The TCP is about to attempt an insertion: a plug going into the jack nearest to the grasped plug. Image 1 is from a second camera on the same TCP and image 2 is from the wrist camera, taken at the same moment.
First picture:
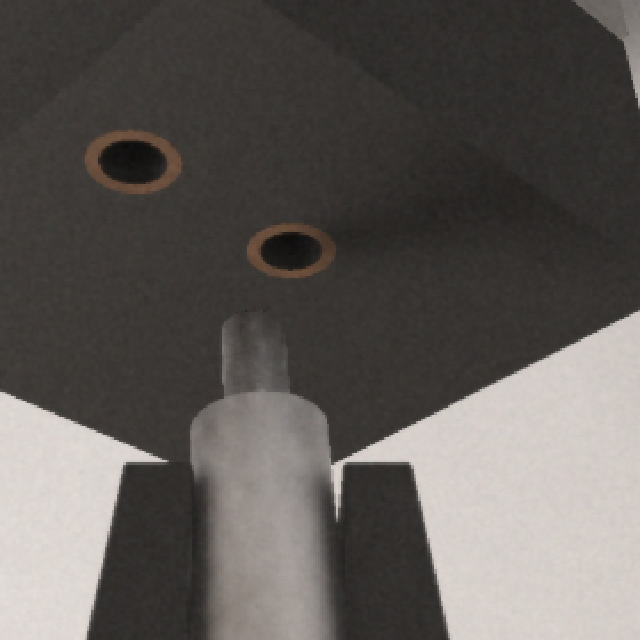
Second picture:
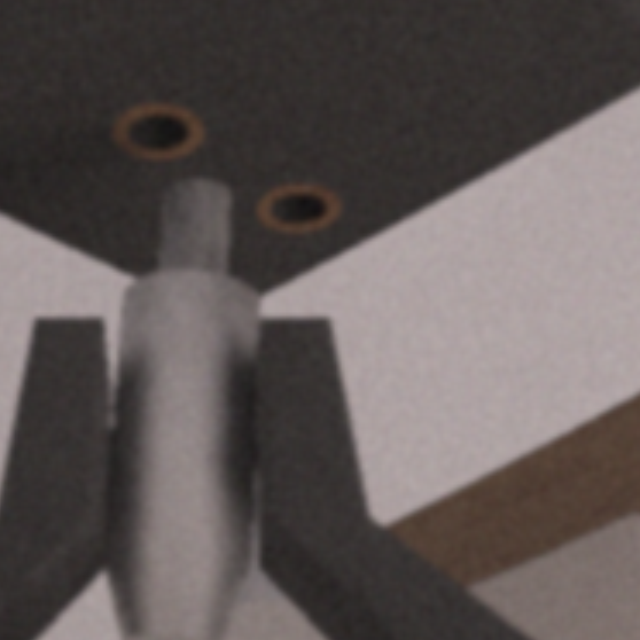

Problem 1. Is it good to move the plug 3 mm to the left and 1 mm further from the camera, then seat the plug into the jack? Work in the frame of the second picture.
No. Swing the plug's rear end 3° to the right and 3° nearer to the camera, pivoting on its tip. Then make that move, and guide it straight in.

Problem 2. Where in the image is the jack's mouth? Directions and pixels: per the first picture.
(291, 251)

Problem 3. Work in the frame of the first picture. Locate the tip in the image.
(252, 322)

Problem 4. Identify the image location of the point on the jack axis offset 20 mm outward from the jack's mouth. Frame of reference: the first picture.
(293, 449)

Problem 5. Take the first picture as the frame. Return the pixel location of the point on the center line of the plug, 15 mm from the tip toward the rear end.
(261, 472)

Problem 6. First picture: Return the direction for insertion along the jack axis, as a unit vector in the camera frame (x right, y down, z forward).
[0.00, -0.78, 0.63]

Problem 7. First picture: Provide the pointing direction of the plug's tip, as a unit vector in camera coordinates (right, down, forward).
[-0.05, -0.75, 0.66]

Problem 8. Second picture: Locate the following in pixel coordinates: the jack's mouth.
(158, 132)

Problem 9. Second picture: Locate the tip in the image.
(197, 188)

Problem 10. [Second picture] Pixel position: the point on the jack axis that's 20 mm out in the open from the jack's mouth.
(156, 330)

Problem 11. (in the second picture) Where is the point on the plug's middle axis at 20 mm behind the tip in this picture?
(185, 405)

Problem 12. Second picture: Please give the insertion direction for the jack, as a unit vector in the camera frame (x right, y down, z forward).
[0.00, -0.77, 0.64]

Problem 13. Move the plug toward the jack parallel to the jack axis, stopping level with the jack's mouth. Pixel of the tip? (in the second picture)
(197, 123)

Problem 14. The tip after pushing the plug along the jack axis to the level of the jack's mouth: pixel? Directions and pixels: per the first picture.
(253, 259)
